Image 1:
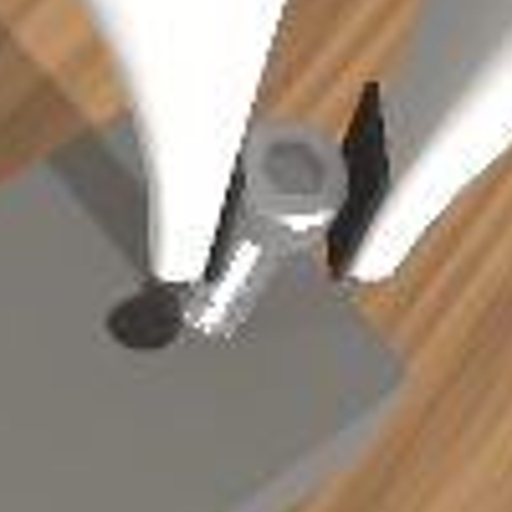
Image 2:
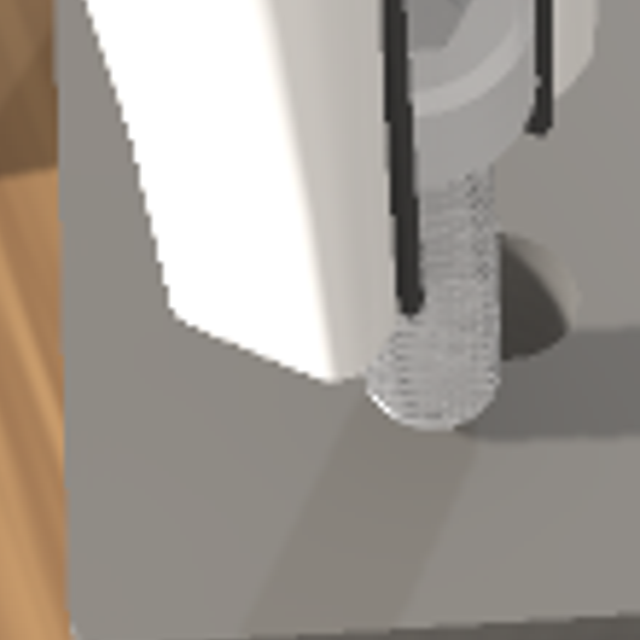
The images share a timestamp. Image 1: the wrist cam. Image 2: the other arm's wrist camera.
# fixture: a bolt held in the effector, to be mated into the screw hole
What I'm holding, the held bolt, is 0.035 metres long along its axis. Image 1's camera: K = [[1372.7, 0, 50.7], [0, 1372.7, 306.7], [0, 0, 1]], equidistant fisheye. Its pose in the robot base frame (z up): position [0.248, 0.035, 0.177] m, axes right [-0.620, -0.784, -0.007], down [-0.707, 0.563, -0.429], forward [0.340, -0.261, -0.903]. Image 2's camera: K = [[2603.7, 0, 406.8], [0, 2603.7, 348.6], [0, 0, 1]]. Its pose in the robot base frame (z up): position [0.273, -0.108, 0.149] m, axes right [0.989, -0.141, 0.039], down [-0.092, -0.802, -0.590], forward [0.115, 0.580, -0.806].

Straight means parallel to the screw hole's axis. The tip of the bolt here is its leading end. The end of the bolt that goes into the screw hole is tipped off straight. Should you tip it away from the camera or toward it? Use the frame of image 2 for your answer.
toward
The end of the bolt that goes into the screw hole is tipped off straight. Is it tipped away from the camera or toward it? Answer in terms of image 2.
away
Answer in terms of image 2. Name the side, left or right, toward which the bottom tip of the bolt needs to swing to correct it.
left
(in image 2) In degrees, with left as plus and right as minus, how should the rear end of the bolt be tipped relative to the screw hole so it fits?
-5°
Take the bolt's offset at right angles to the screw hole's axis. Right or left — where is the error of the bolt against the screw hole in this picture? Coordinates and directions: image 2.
Left
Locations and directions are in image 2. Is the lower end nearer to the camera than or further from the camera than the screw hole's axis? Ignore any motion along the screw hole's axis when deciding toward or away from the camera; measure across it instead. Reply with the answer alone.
nearer
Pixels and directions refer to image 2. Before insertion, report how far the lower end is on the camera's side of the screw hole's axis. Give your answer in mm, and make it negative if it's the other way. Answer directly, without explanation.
7.4
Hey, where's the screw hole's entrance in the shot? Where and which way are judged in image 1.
(143, 316)
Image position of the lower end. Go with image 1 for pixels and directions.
(212, 308)
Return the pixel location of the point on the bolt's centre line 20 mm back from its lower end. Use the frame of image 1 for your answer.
(255, 233)
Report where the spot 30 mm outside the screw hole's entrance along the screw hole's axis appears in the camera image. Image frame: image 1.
(159, 191)
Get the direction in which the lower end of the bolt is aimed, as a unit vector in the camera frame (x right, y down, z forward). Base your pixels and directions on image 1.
[-0.13, 0.40, 0.91]
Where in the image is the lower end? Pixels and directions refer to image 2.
(433, 372)
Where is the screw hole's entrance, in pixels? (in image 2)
(498, 295)
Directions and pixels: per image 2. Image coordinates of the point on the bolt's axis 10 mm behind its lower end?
(425, 280)
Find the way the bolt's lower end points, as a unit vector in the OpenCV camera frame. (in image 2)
[0.05, 0.50, 0.86]
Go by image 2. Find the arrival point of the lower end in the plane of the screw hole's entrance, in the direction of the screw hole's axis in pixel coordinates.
(431, 391)
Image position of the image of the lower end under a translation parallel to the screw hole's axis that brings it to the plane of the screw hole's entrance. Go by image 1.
(210, 315)
